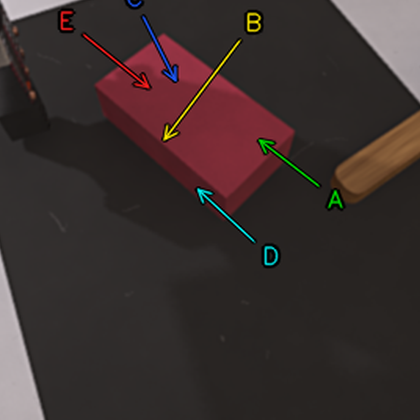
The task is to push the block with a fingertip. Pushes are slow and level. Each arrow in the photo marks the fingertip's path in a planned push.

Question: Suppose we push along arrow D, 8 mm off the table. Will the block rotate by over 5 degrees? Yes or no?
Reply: Yes
